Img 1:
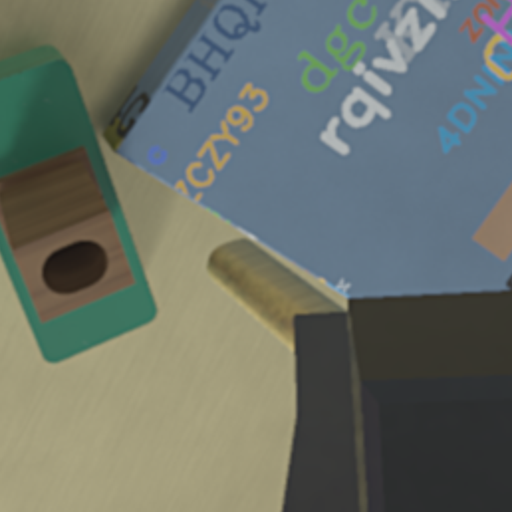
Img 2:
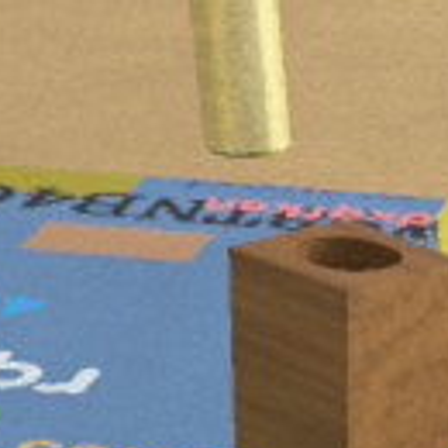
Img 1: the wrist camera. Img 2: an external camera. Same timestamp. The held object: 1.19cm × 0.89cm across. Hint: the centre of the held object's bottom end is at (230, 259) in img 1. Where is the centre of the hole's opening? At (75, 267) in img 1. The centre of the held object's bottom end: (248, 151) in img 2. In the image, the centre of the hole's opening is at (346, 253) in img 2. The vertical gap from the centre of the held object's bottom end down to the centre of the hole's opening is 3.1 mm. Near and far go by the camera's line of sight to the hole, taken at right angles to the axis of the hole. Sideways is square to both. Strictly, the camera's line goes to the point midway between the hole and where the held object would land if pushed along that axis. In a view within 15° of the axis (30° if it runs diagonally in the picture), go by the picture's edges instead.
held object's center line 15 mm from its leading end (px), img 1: (266, 287)
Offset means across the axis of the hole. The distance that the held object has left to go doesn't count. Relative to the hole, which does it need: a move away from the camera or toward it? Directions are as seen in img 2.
toward
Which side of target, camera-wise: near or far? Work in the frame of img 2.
Far.
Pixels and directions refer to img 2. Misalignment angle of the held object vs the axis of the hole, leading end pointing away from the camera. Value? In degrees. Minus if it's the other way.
-6
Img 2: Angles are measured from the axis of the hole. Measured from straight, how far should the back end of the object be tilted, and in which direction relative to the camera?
6°, toward the camera
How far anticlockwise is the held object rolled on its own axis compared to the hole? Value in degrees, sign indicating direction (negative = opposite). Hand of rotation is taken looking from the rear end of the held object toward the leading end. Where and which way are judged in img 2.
-11
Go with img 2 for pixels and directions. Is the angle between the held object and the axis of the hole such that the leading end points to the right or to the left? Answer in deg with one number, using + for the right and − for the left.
4
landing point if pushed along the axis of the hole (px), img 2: (248, 177)
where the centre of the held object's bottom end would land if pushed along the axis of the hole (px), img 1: (226, 253)
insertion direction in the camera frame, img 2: [-0.03, 0.87, 0.49]
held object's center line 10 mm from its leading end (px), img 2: (239, 65)
